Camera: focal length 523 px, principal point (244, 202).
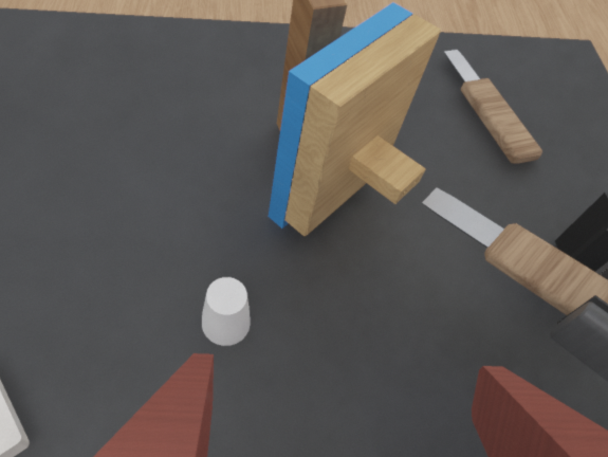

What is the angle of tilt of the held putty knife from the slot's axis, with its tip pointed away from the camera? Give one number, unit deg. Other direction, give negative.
+6.7
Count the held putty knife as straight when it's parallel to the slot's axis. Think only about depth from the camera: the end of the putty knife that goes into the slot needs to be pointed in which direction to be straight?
Toward the camera
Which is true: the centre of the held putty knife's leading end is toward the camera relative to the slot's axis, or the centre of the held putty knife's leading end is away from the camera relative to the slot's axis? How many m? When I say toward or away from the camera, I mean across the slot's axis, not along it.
Unclear from this view: probably between 0.0040 m toward and 0.0080 m away. I'd look again from closer, or from another side.
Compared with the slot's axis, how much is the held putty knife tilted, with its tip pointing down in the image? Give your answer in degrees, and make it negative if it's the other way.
+2.6
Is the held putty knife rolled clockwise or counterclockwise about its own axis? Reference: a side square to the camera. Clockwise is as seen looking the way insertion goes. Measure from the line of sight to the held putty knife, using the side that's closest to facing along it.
clockwise
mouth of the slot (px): (410, 186)
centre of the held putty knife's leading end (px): (429, 195)
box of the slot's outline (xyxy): [402, 178, 418, 195]
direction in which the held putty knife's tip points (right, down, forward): [-0.67, -0.55, 0.50]
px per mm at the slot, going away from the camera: 0.4
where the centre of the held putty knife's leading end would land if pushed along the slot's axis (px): (412, 183)
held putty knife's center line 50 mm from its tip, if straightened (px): (536, 272)
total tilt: 7.2 degrees
